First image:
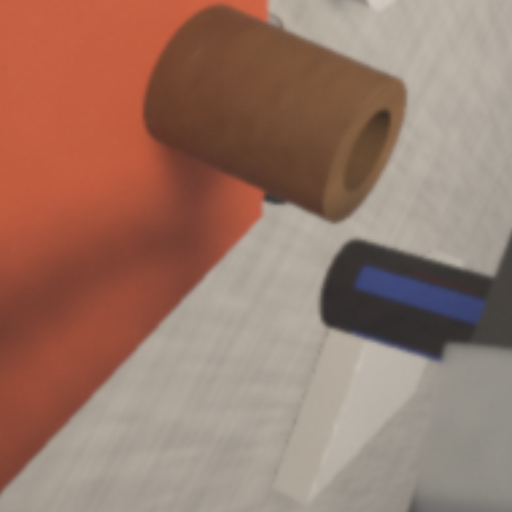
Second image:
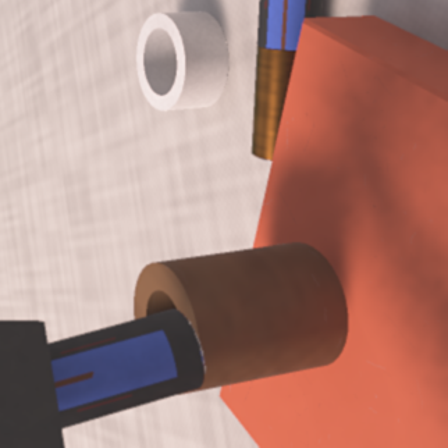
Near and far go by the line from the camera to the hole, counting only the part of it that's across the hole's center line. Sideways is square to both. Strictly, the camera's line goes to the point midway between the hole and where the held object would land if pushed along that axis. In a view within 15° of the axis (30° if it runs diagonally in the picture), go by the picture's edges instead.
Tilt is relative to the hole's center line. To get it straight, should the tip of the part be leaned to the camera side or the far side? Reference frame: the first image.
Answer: Lean it 6° to the camera side.
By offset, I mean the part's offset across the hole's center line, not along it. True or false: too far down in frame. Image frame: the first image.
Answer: True
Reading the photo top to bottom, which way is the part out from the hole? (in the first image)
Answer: Toward the bottom
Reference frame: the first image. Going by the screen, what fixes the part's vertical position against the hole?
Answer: Bring it higher
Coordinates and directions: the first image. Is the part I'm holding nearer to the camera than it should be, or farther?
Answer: It's nearer than it should be.
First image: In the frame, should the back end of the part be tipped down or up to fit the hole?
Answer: down
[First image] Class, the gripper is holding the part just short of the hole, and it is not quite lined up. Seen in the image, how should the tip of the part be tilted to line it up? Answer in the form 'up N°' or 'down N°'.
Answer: up 8°
